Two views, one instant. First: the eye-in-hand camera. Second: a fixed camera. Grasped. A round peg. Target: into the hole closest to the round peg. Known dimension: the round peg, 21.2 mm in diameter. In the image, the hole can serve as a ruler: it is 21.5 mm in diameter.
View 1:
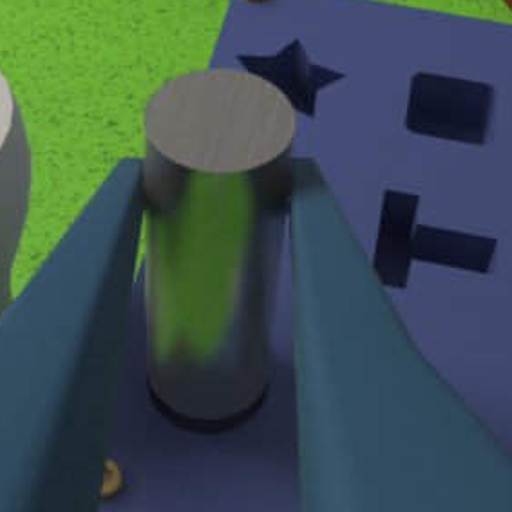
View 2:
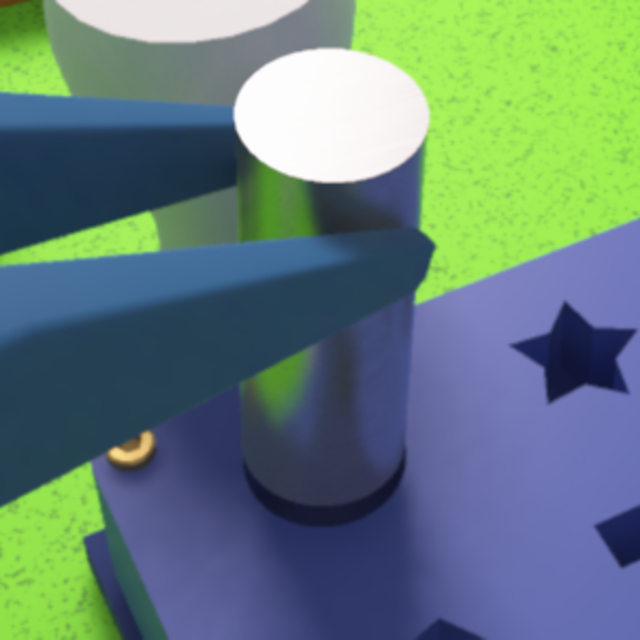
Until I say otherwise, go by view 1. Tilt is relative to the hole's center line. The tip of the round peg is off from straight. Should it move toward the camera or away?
away

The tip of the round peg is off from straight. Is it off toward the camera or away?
toward
